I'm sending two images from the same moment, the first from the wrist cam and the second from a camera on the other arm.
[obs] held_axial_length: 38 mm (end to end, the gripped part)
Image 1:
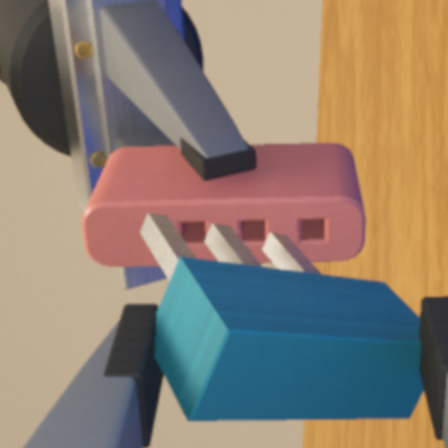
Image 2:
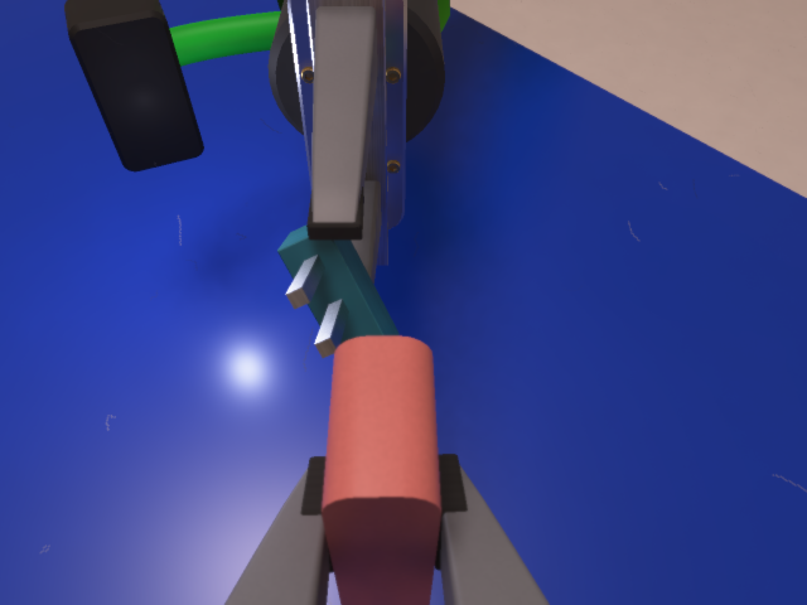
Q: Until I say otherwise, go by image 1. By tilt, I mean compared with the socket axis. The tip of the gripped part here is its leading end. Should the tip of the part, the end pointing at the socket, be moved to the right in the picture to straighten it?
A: Yes

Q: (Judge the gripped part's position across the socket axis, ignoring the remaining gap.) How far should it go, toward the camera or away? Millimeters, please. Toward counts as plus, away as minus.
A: -11 mm

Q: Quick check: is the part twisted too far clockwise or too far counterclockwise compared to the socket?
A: clockwise

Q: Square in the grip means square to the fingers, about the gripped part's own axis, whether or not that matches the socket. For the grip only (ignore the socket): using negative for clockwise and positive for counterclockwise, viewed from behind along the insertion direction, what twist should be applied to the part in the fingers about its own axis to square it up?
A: 26.5°

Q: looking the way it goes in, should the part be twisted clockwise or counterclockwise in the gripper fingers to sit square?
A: counterclockwise

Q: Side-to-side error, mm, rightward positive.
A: -7 mm

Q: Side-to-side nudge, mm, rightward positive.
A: 7 mm

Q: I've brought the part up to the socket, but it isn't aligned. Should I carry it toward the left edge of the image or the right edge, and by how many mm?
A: The right edge, 7 mm
